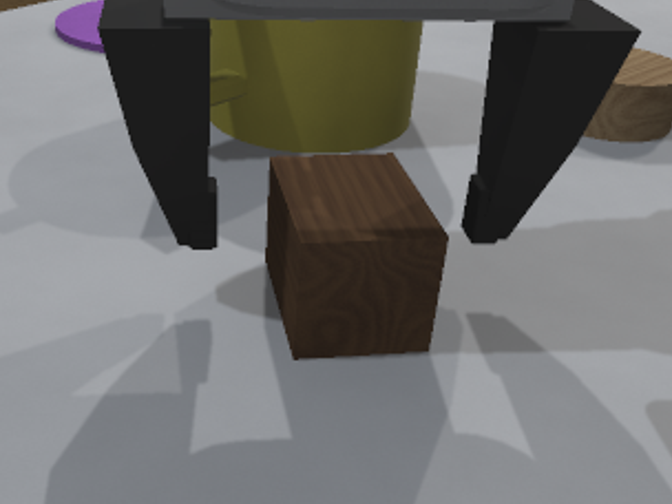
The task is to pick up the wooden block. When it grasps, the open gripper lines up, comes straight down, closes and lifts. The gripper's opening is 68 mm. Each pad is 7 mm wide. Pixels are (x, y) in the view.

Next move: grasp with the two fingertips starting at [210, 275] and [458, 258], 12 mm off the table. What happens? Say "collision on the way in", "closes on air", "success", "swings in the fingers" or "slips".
success
